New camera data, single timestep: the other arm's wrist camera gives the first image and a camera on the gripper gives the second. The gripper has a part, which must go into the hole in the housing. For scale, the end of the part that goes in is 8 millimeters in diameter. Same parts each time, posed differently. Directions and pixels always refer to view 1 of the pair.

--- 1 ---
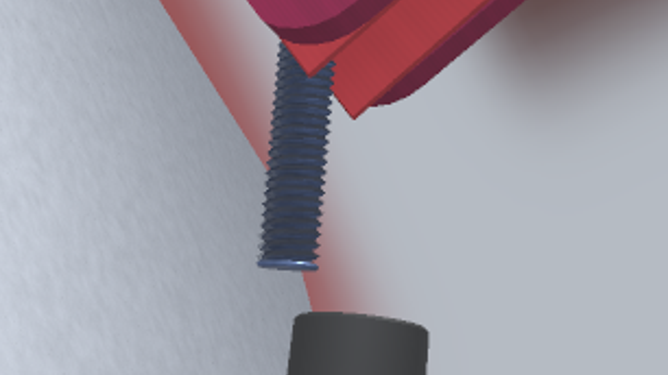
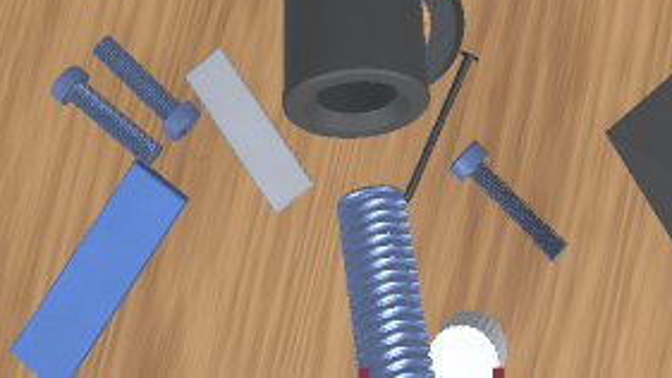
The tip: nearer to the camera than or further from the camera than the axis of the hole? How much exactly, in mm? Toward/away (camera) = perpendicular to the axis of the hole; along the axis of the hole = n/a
Further, 4.6 mm
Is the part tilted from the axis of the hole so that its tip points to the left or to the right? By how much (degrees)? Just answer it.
Right, 2°
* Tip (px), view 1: (287, 268)

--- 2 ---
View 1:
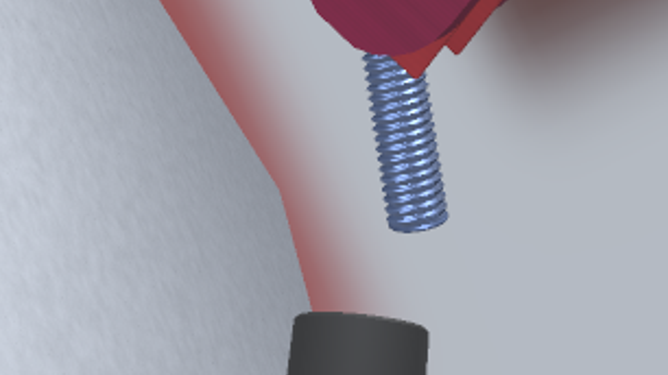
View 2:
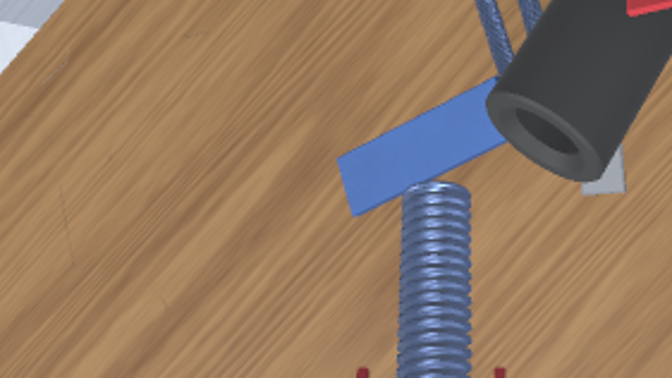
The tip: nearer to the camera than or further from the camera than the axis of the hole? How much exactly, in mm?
Further, 3.9 mm
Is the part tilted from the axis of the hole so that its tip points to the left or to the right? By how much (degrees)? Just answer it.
Right, 14°
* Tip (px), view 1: (418, 222)

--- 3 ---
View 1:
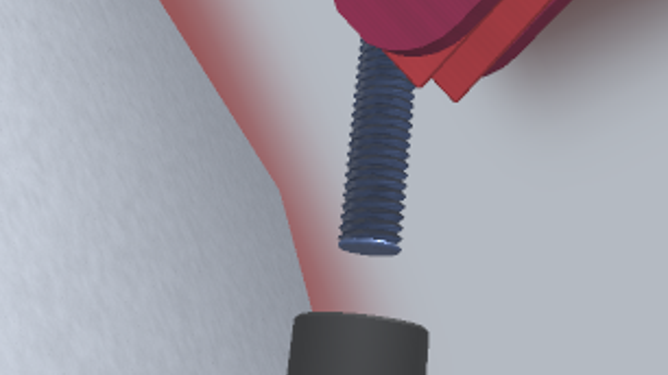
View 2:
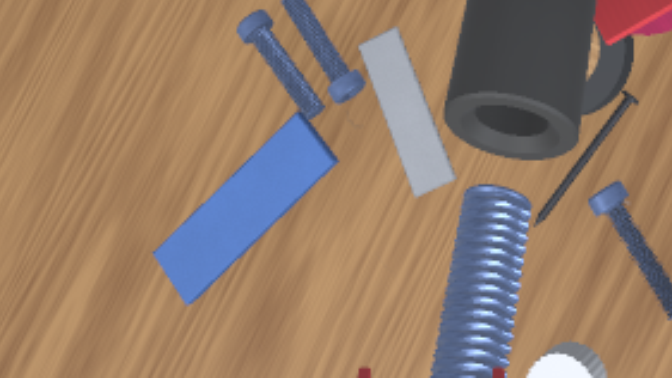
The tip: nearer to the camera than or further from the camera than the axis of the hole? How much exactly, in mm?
0.0 mm
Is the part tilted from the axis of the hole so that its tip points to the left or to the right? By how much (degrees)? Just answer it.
0°
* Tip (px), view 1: (369, 250)

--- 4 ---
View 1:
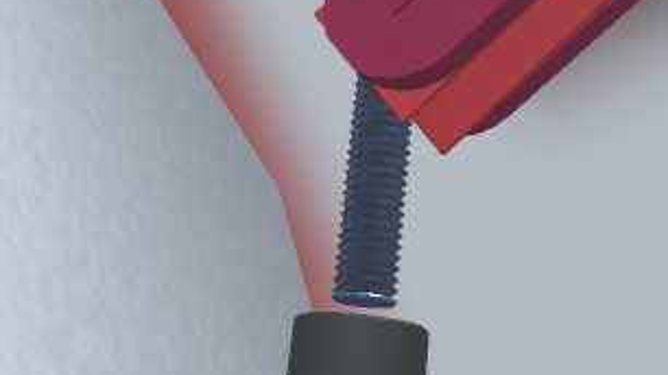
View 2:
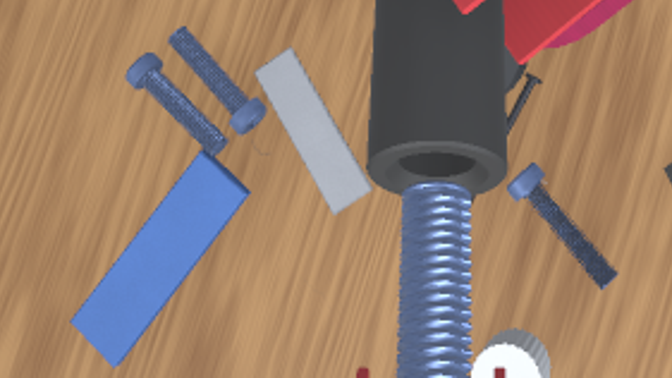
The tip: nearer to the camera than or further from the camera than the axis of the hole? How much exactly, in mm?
0.0 mm
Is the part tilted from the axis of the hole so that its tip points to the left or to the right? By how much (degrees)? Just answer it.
0°
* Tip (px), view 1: (363, 303)
